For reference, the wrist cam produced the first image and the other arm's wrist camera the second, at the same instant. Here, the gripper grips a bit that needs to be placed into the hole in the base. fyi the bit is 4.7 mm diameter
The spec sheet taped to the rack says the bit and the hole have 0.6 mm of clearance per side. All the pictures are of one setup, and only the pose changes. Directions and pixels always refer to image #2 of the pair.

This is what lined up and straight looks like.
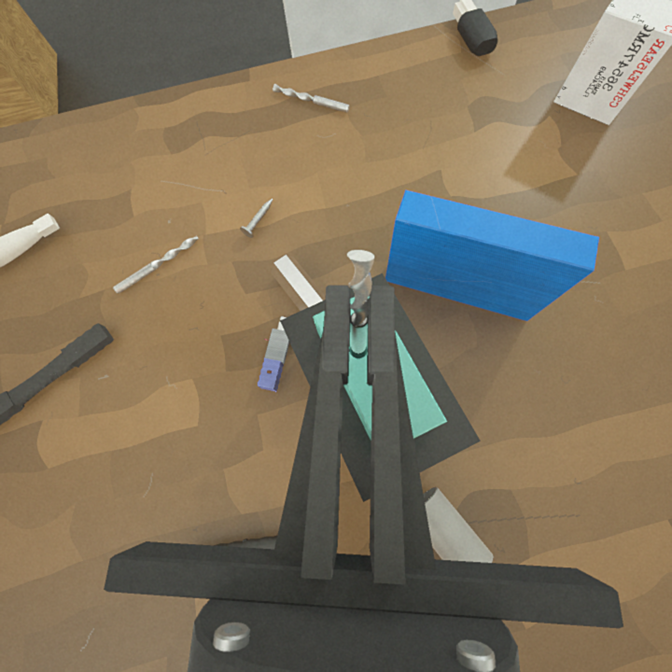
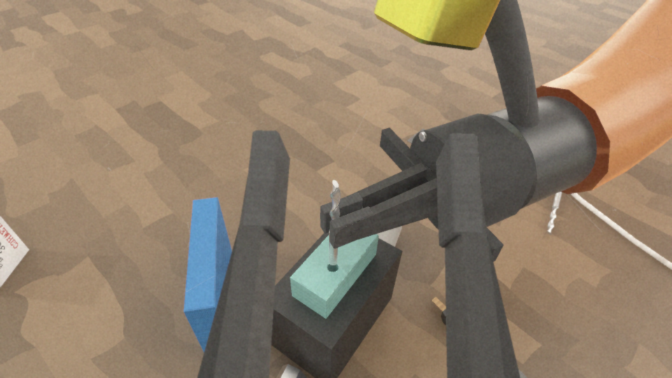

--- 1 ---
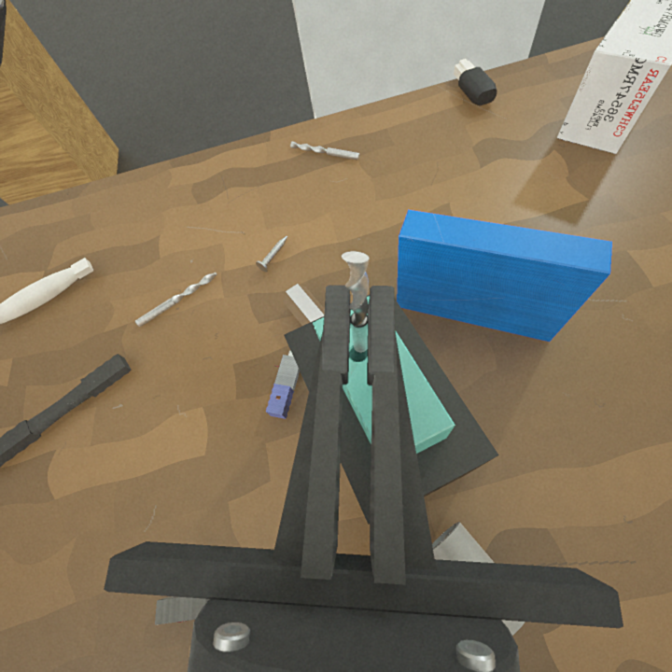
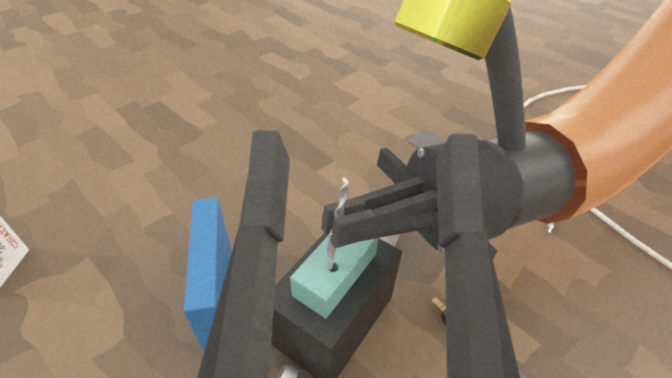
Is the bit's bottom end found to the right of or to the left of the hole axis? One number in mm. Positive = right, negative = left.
-2.5
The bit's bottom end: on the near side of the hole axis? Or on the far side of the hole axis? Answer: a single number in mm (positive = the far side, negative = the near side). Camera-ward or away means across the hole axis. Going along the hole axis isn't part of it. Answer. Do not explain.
-0.4
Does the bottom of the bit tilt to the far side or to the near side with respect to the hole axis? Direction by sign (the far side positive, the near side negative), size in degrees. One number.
-8
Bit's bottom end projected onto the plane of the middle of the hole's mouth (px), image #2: [328, 267]
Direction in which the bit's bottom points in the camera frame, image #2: [-0.15, 0.78, 0.61]

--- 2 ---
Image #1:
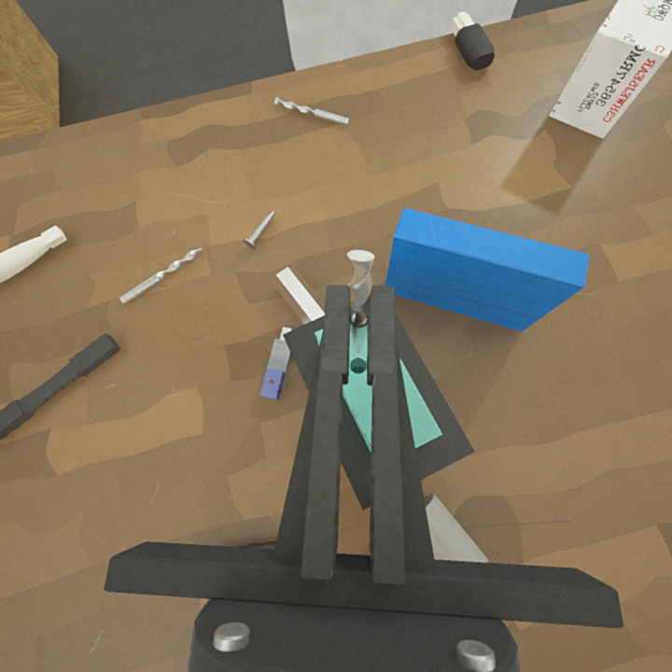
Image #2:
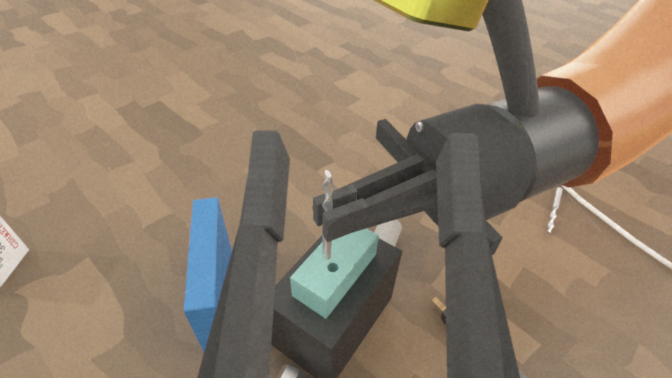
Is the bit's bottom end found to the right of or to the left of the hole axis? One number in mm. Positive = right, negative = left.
-3.1
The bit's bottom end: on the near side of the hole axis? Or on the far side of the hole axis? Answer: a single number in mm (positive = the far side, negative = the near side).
-1.7
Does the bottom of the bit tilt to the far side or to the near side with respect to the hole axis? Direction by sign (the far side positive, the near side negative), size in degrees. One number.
0
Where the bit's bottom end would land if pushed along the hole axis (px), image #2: [326, 269]
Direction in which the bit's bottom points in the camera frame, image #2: [-0.02, 0.70, 0.71]

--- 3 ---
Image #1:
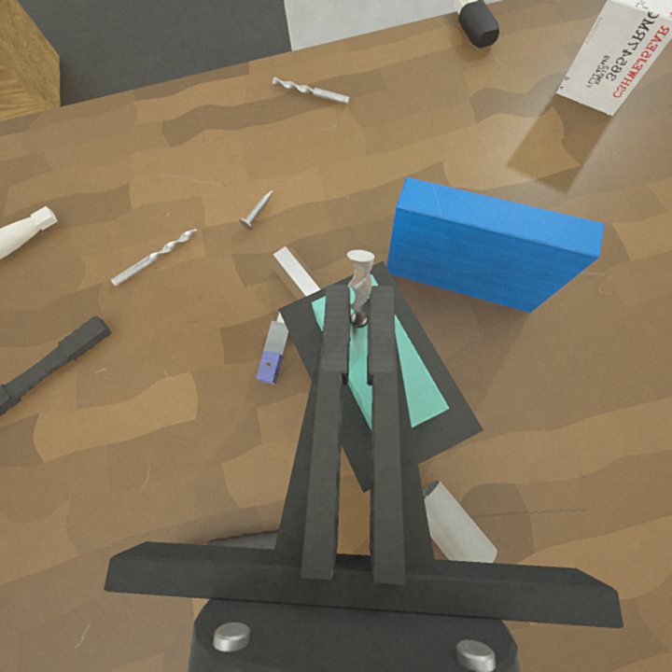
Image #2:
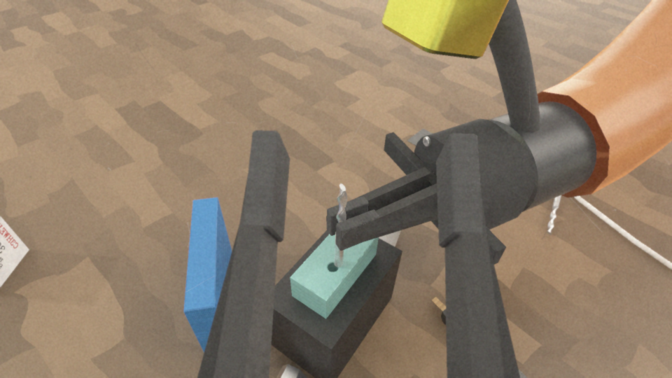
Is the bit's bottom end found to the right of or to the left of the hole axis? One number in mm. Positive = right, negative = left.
2.9
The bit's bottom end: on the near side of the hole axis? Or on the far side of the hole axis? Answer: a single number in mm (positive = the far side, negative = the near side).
1.8
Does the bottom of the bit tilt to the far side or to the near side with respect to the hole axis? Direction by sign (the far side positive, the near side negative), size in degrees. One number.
0
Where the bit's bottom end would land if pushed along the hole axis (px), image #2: [338, 264]
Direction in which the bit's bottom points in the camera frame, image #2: [-0.03, 0.71, 0.71]

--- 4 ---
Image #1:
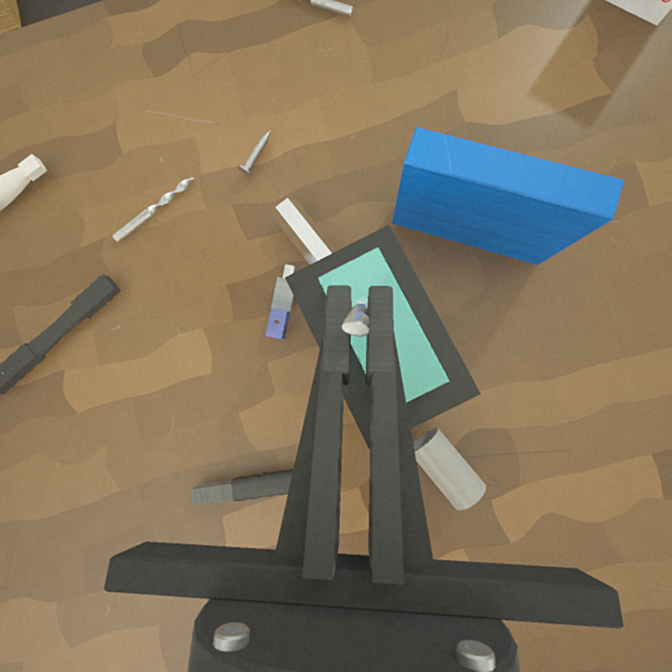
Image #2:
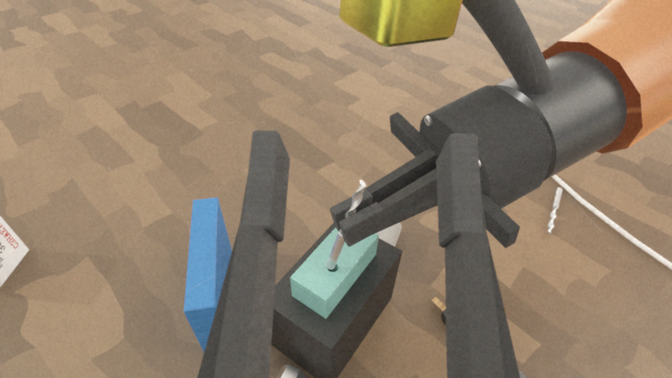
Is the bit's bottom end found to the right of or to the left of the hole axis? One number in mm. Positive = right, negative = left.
-1.5
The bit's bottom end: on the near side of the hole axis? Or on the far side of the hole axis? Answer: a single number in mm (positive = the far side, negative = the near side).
-1.5
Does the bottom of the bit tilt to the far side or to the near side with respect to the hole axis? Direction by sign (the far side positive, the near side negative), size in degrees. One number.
-6
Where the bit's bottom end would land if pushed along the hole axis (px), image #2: [329, 269]
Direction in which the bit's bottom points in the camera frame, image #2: [-0.26, 0.75, 0.61]

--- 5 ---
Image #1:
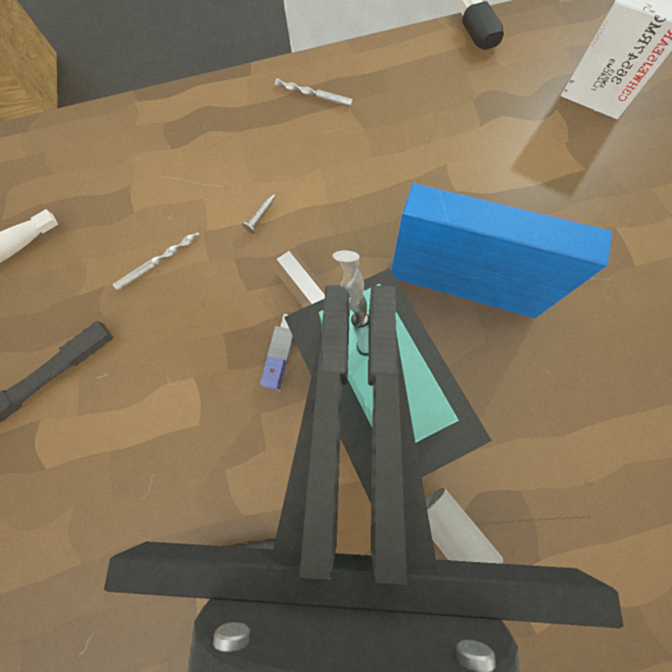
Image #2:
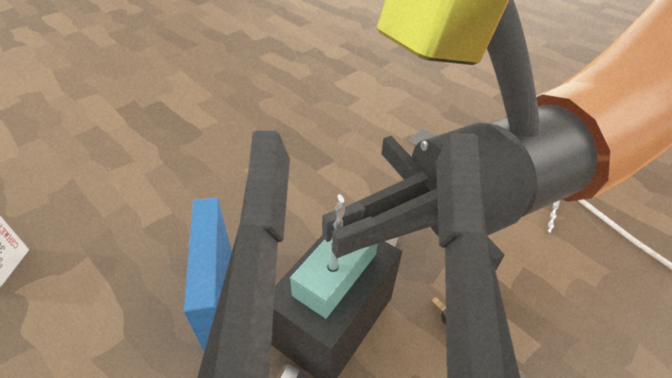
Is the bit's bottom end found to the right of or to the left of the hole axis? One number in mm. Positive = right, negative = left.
0.0
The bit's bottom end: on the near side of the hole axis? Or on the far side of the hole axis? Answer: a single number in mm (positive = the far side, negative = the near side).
0.0
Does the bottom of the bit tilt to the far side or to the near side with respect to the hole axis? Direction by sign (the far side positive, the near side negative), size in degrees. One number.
4
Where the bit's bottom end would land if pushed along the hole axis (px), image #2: [332, 266]
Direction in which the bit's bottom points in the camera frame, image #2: [-0.06, 0.64, 0.76]
